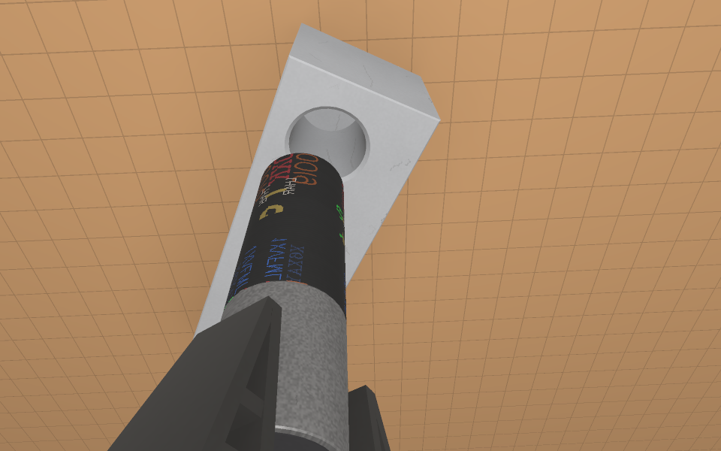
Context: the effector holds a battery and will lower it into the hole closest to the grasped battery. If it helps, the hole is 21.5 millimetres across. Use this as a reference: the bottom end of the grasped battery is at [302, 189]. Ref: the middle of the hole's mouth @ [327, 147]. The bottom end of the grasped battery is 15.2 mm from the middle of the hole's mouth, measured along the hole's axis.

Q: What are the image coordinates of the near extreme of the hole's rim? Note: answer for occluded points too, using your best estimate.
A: [332, 110]
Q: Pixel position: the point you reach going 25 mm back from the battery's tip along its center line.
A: [294, 251]
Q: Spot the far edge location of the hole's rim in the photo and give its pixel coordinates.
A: [323, 181]
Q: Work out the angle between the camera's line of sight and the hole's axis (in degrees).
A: 25°
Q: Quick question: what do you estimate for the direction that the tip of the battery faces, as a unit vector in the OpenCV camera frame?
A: [-0.04, -0.57, 0.82]
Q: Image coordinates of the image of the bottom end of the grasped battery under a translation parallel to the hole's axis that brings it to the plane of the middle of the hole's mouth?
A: [306, 162]
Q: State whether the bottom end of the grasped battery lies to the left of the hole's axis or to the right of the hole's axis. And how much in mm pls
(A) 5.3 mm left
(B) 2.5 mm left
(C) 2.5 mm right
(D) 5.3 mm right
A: A
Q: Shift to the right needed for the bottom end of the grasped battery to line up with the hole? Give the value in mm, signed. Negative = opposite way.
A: 5.3
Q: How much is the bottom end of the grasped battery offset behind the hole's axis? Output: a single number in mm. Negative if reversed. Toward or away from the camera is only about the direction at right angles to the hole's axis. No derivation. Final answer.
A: 5.3
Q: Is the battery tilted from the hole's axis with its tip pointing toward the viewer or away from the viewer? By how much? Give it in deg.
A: 0°
